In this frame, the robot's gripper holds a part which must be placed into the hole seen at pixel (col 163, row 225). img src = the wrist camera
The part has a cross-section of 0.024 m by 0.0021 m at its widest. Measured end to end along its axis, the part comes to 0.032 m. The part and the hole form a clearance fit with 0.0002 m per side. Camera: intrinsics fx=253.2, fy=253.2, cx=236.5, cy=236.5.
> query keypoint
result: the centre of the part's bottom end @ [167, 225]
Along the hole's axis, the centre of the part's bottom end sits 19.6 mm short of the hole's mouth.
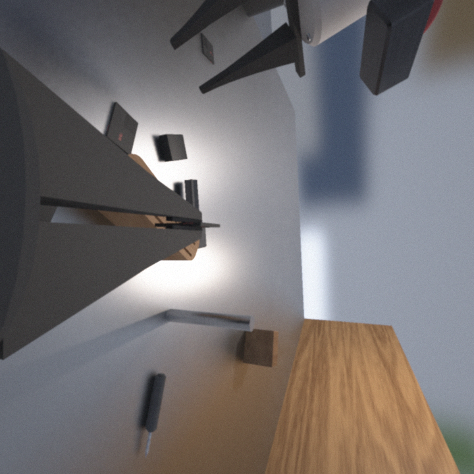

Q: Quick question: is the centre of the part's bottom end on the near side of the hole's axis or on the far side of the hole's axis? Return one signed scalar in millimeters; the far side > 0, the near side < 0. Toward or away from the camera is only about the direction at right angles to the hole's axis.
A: -22.4
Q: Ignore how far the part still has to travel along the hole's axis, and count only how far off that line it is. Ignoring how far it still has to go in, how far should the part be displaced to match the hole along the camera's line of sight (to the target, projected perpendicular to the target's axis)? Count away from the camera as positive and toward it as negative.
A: +22.4 mm
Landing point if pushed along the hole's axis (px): [142, 227]
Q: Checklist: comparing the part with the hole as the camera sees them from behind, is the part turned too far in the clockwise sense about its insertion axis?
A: No
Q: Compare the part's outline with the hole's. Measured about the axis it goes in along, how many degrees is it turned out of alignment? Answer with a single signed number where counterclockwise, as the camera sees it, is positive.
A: +34.0 degrees
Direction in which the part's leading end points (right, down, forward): [-0.92, 0.00, 0.38]
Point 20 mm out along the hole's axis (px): [186, 224]
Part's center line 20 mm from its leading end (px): [193, 225]
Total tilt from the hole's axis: 2.1°
